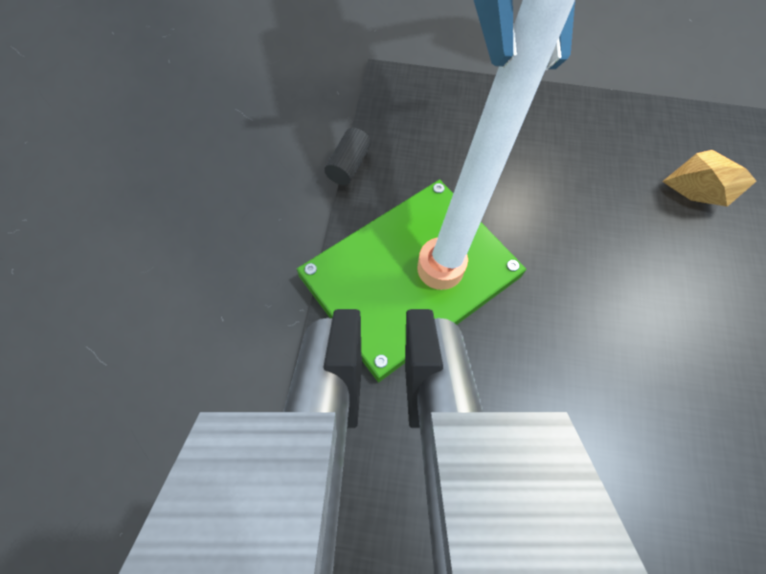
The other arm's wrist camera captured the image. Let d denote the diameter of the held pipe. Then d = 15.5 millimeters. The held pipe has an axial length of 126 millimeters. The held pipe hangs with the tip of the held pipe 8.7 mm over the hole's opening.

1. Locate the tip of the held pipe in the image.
(447, 257)

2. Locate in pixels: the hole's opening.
(443, 258)

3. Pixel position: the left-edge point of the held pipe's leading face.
(432, 251)

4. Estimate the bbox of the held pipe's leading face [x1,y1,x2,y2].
[432, 246, 463, 268]

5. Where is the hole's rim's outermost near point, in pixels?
(439, 271)

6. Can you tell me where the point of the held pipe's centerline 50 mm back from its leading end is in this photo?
(482, 168)

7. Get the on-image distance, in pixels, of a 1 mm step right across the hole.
2.0

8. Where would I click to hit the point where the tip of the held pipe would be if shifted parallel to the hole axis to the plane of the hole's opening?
(445, 265)

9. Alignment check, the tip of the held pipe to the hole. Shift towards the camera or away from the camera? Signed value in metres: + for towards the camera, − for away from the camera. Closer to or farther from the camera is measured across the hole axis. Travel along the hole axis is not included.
-0.0036

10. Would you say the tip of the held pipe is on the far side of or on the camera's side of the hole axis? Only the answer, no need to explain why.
camera's side

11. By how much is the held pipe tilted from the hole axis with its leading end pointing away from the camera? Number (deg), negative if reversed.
-22

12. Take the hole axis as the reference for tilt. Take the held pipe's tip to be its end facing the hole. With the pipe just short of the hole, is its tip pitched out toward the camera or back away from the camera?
Out toward the camera
